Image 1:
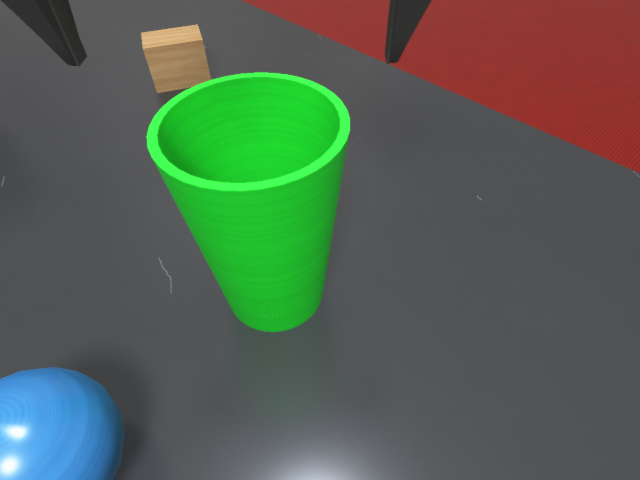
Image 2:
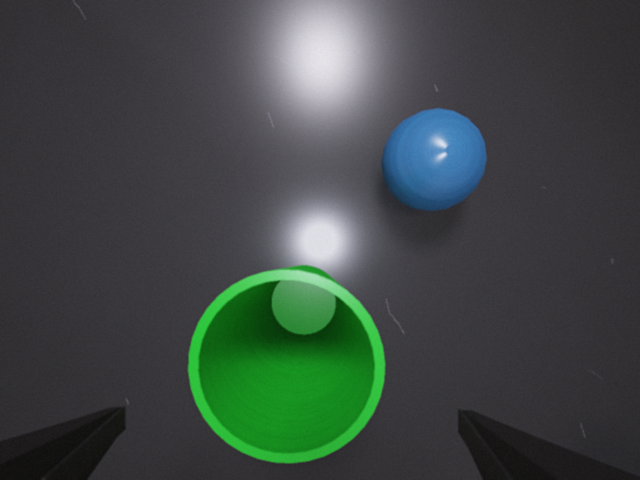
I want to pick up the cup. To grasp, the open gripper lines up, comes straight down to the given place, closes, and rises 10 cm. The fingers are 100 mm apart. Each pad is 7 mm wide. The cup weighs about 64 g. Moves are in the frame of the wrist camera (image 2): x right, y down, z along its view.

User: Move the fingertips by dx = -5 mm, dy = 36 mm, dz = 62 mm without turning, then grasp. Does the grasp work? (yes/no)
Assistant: no

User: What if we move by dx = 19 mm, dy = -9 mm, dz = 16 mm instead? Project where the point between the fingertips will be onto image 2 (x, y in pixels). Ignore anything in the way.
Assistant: [349, 366]

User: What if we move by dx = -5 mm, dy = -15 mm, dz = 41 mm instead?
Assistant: [288, 331]

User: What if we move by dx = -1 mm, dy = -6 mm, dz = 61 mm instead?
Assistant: [300, 338]

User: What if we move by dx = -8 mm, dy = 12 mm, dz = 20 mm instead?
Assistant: [274, 422]

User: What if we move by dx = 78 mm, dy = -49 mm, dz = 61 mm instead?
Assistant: [461, 250]

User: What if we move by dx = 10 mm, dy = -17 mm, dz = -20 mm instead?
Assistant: [323, 395]

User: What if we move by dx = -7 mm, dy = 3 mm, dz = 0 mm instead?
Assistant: [265, 427]

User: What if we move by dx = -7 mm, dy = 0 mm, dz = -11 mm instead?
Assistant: [259, 440]
